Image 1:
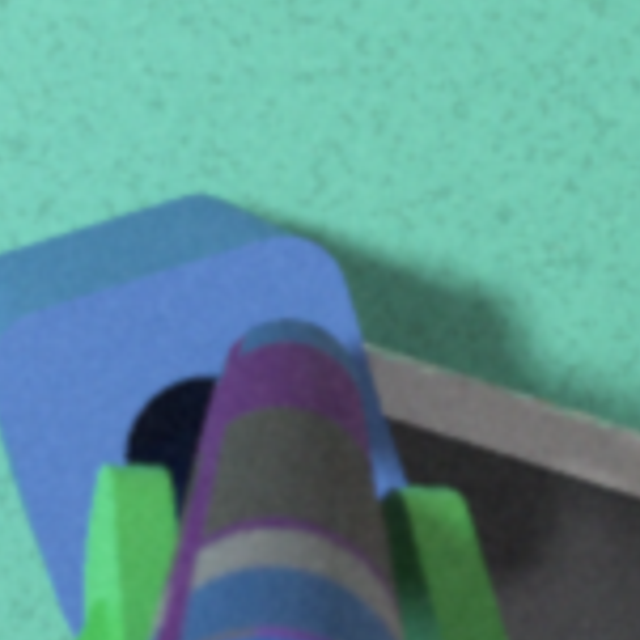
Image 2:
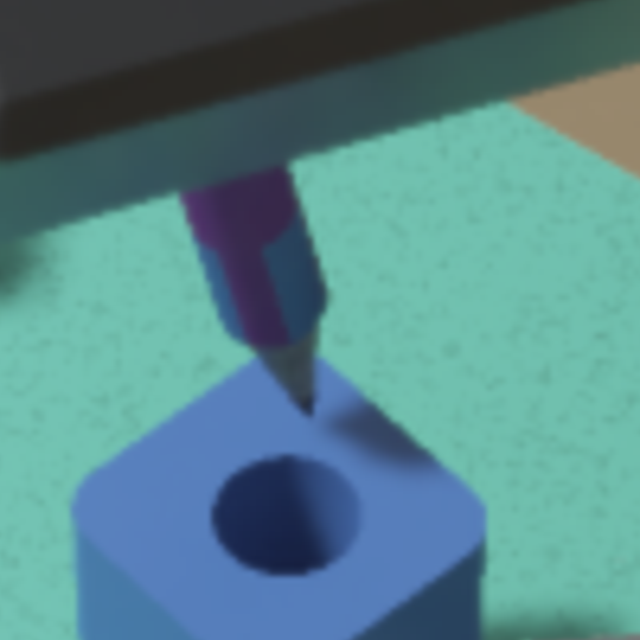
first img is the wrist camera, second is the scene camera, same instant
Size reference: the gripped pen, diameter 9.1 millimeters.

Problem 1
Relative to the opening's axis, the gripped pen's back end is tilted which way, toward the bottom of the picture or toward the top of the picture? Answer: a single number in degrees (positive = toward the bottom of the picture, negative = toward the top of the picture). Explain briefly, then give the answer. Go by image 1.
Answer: Leading end at (289, 357)
50 mm back along its center line: (284, 476)
If it were straight, that would be at (474, 500)
The difference has a component of 20.0 px toward the top of the picture
At about 18.94 px/mm, that's 20.0 / 18.94 = 1.1 mm
Its back end leans asin(1.1 / 50) = 1° that way, so its leading end points toward the bottom of the picture
Final answer: -1

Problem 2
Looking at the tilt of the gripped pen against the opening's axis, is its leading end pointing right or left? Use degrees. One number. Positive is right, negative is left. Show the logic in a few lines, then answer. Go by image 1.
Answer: Leading end at (289, 357)
50 mm back along its center line: (284, 476)
If it were straight, that would be at (474, 500)
The difference has a component of 186.9 px left
At about 19.34 px/mm, that's 186.9 / 19.34 = 9.7 mm
Its back end leans asin(9.7 / 50) = 11° that way, so its leading end points right
Final answer: +11

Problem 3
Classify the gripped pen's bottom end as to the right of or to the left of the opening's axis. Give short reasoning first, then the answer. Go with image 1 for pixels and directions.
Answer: Leading end at (289, 357), opening at (208, 457)
Gap along the axis ≈ 1.7 mm
Pushed straight in, it lands at (284, 353)
Its miss has a component of 74.0 px right
Scale that way ≈ 13.6 px/mm
Offset = 74.0 / 13.6 = 5.4 mm
Final answer: Right

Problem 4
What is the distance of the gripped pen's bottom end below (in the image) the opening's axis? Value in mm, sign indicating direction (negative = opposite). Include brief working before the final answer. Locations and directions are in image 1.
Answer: Leading end at (289, 357), opening at (208, 457)
Gap along the axis ≈ 1.7 mm
Pushed straight in, it lands at (284, 353)
Its miss has a component of 104.2 px toward the top of the picture
Scale that way ≈ 13.39 px/mm
Offset = 104.2 / 13.39 = 7.8 mm
Final answer: -7.8
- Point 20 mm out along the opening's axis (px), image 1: (256, 516)
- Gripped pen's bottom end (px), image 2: (309, 413)
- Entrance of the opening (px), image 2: (286, 515)
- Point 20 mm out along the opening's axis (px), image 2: (286, 361)
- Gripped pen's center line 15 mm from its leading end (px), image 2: (274, 307)
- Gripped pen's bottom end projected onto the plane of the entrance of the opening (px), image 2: (309, 426)
